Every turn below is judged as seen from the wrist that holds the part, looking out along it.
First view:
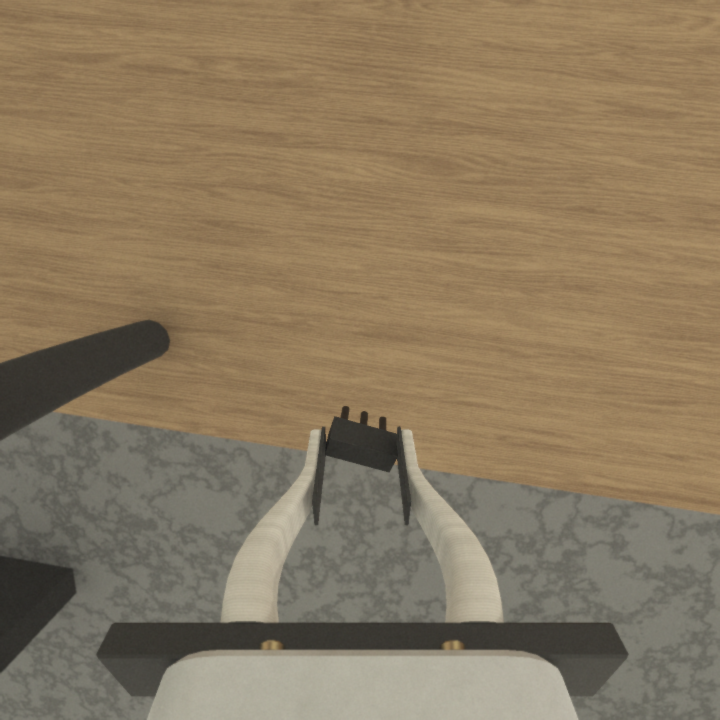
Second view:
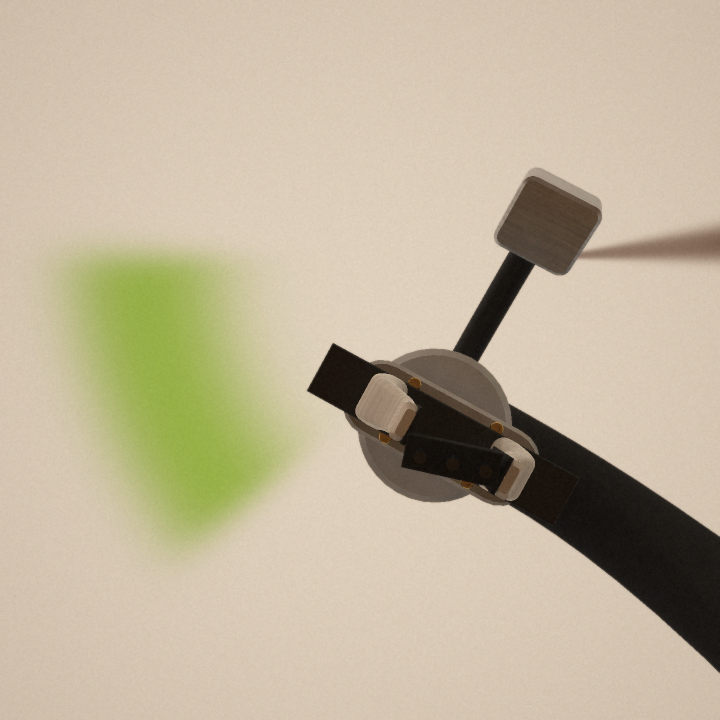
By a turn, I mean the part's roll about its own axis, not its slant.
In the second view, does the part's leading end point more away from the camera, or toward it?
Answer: Toward
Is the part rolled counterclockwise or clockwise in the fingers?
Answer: Clockwise
